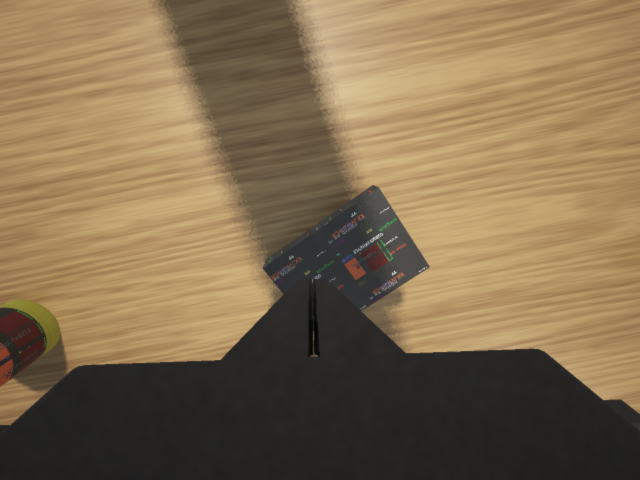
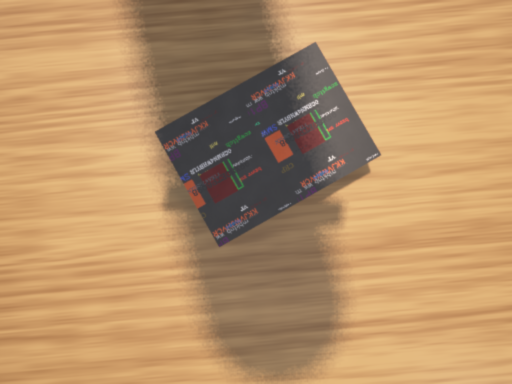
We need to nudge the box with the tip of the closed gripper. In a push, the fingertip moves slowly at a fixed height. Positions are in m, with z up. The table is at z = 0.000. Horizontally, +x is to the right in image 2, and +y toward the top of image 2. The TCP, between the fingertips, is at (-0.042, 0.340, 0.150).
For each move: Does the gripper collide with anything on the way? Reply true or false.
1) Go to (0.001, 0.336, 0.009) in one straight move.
true
